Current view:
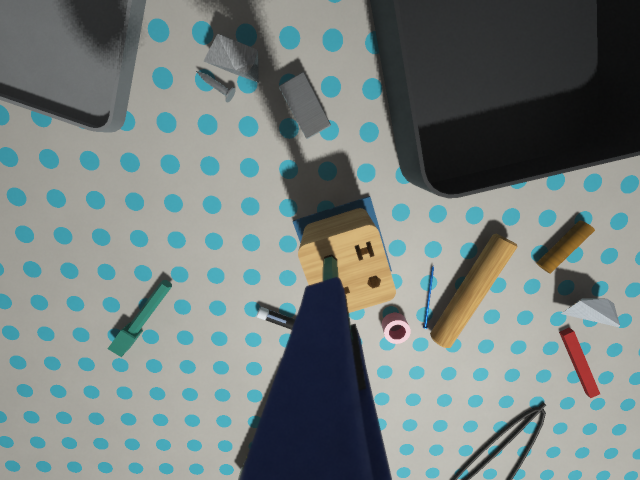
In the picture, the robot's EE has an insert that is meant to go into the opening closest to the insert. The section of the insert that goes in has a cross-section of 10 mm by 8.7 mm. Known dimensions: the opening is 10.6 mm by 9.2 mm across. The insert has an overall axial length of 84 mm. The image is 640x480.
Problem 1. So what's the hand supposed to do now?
It's lined up and straight, so guide it straight in.
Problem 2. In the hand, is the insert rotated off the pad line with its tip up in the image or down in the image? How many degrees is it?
0 deg
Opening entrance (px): (330, 261)
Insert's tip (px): (329, 263)
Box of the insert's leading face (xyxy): [322, 256, 337, 270]
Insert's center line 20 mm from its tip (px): (330, 274)
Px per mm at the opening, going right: 1.5
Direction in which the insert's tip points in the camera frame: [-0.02, -0.27, 0.96]
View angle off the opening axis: 20 deg
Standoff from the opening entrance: 4 mm
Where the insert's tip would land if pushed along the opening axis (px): (329, 261)
